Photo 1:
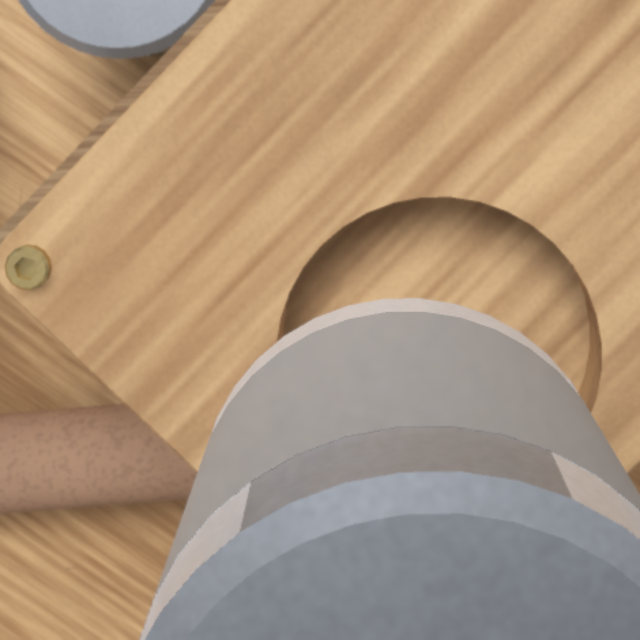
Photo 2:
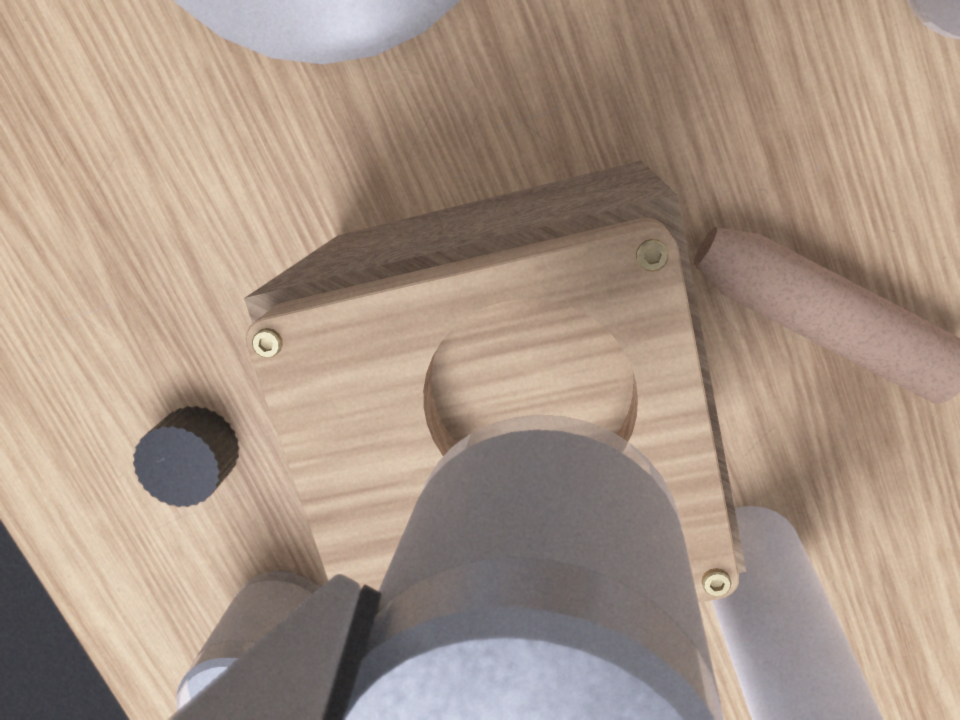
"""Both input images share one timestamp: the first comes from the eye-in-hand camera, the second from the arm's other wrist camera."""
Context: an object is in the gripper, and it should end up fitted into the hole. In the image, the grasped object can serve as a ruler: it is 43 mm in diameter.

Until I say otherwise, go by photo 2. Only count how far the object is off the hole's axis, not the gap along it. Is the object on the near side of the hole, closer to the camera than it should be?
No
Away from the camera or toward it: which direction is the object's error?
Away from the camera.
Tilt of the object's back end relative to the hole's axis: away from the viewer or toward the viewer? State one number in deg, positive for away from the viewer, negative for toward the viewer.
-1
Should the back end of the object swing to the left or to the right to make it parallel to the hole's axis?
right
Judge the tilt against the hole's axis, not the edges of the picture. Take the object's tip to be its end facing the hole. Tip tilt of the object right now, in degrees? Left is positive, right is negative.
-2°
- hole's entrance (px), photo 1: (438, 357)
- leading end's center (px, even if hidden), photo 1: (403, 491)
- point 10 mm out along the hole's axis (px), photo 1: (440, 376)
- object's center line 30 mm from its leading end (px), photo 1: (416, 620)
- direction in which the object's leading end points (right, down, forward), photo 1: [0.00, -0.10, 1.00]
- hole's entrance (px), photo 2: (529, 403)
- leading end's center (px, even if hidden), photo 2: (546, 533)
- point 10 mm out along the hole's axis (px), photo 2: (527, 420)
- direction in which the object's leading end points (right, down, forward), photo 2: [0.12, -0.29, 0.95]
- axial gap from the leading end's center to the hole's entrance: 0.0529 m
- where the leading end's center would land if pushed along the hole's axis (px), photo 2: (550, 412)
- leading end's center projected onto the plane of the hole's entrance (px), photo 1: (403, 361)
